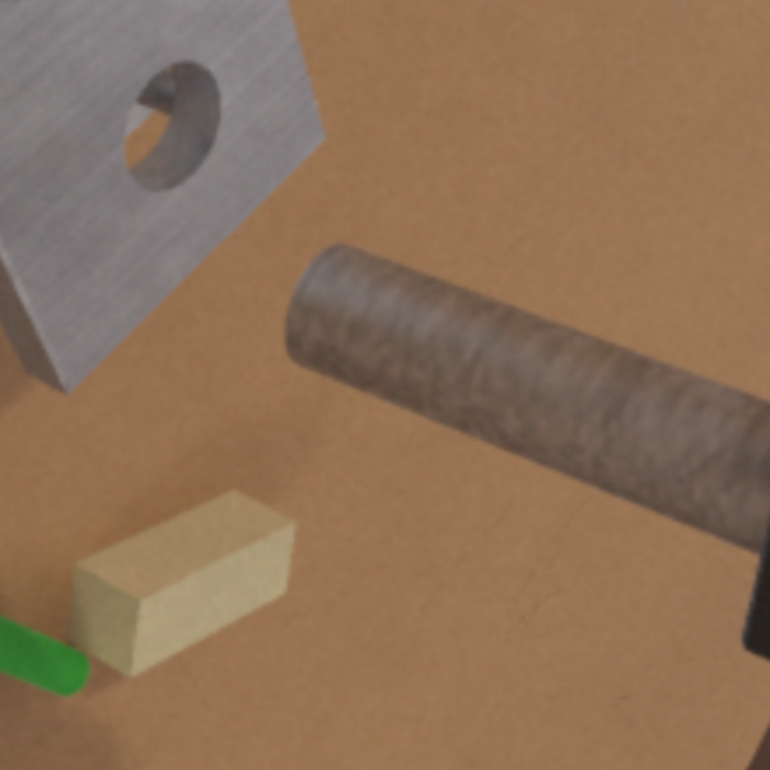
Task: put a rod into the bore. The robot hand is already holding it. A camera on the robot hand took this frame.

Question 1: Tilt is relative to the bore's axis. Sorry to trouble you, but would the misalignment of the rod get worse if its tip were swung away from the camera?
No
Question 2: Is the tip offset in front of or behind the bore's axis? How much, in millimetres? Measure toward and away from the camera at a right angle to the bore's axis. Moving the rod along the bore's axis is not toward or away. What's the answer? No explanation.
5.4 mm behind
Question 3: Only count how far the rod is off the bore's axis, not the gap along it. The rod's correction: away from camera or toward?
Toward the camera.
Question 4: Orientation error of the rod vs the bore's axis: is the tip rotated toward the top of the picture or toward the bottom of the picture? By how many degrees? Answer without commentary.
2 deg down
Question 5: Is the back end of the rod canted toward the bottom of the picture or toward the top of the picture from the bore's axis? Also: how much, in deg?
2 deg up
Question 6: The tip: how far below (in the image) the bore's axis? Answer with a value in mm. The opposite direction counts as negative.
8.8
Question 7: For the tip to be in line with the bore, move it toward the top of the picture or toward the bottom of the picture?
up
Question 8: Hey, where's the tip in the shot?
(324, 305)
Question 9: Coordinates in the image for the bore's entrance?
(174, 127)
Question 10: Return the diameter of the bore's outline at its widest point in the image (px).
137
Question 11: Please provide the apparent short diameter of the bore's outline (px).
88
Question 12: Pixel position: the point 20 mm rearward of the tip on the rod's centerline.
(532, 386)
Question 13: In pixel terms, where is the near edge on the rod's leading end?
(292, 293)
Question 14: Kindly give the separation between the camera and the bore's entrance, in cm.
15.6 cm
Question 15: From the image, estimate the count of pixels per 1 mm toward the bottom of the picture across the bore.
11.8
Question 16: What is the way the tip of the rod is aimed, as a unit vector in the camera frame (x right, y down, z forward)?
[-0.86, -0.30, 0.42]
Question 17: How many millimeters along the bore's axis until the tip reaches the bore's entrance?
17.5 mm
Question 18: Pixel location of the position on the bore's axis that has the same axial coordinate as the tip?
(333, 192)
